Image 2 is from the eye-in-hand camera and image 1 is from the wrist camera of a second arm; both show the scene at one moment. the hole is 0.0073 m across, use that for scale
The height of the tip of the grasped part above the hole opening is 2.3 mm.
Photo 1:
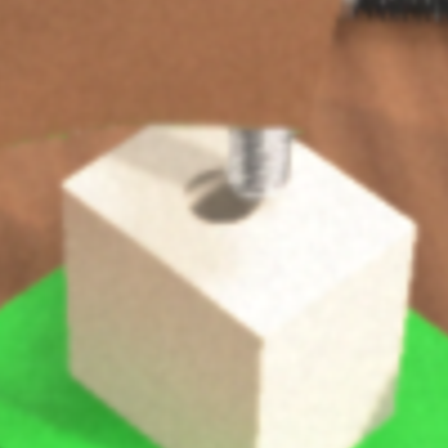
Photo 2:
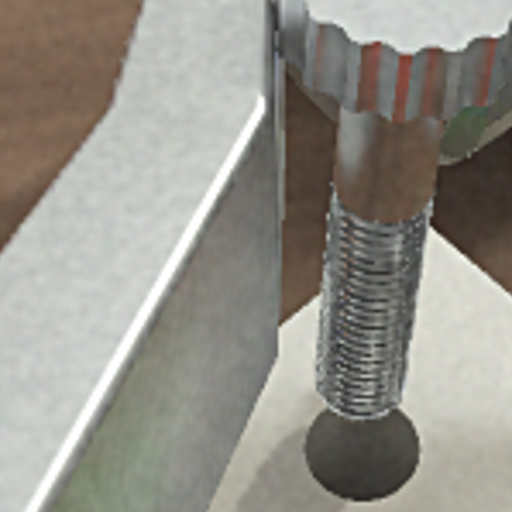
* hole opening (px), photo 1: (222, 196)
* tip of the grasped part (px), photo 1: (259, 177)
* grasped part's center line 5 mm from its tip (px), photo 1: (260, 138)
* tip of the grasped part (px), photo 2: (359, 381)
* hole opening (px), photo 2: (362, 448)
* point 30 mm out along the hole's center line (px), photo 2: (365, 160)
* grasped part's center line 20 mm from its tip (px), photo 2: (382, 195)
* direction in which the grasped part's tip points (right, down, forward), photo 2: [-0.06, 0.73, 0.68]
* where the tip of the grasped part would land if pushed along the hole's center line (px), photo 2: (359, 401)
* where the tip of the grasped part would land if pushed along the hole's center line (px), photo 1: (258, 195)
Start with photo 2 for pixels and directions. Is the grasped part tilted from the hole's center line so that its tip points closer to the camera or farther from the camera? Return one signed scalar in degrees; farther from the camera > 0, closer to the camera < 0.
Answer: 0
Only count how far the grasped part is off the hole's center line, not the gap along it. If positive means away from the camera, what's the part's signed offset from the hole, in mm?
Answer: +3.3 mm
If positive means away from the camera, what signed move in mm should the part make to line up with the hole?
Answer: -3.3 mm
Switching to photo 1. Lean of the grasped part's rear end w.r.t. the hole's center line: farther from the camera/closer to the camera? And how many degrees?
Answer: 3° closer
